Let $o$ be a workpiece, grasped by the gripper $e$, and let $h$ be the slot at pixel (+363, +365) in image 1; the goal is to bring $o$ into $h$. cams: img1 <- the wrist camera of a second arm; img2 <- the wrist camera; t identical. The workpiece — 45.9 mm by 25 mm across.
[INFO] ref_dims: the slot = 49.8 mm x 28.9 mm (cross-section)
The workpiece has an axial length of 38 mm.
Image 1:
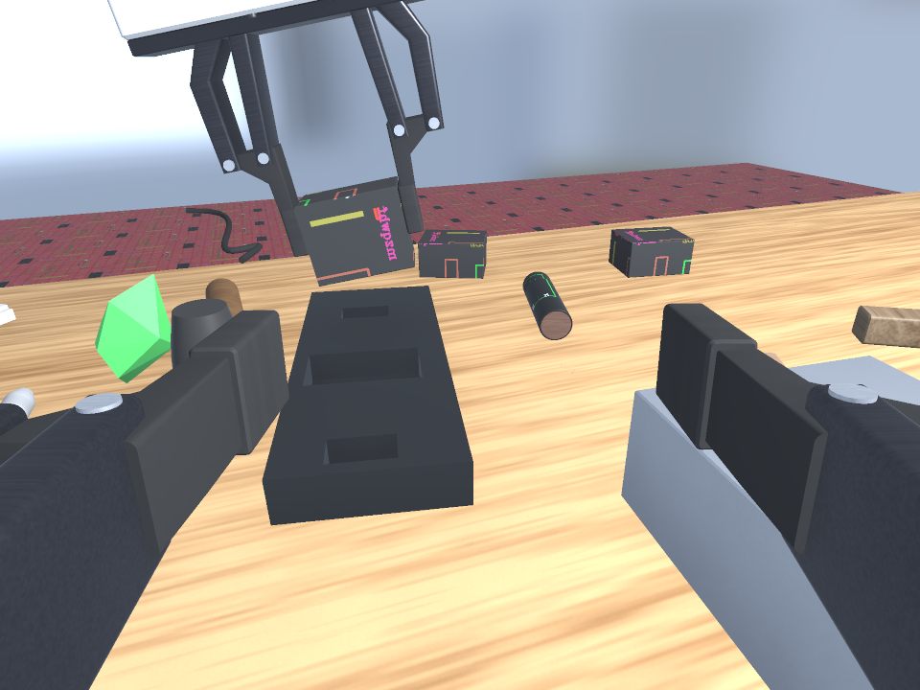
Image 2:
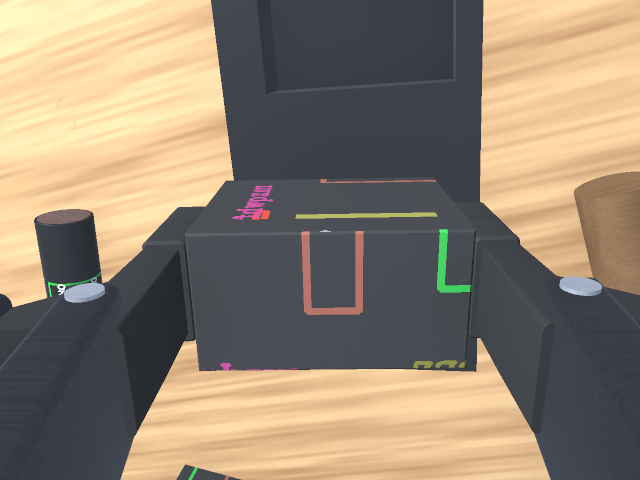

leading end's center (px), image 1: (368,268)
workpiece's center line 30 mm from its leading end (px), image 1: (352,208)
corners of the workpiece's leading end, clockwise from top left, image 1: (325,269), (414,251), (415,267), (319,287)
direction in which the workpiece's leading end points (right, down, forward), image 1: [0.18, 0.88, 0.44]
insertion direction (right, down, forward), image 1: [0.01, 0.90, 0.43]
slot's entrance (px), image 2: (354,29)
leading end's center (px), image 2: (329,232)
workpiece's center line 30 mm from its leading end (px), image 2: (330,284)
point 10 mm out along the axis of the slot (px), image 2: (349,28)
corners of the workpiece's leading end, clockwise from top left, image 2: (226,180), (432,176), (427,280), (234,283)
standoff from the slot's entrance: 30.1 mm
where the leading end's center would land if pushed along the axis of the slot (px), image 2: (347,198)
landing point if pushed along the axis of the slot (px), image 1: (373,325)
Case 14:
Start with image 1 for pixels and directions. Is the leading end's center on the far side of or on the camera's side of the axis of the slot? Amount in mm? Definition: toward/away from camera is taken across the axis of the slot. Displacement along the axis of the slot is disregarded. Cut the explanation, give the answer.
far side, 43.8 mm
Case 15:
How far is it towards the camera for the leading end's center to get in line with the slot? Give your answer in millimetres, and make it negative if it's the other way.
43.8
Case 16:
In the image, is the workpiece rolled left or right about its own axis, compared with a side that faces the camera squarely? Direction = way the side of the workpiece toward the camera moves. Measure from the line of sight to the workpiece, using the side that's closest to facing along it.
left
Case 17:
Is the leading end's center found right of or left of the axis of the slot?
right
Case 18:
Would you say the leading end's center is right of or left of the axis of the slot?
right
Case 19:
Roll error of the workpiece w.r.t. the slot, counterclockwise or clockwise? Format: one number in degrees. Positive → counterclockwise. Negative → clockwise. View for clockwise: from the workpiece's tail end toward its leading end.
-3
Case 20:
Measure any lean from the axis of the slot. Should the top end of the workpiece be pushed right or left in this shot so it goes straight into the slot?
Right.
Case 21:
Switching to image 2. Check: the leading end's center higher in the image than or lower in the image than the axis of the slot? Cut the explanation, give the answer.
lower
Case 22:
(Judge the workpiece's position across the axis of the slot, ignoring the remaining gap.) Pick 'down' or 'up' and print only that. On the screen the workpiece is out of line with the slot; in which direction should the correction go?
up
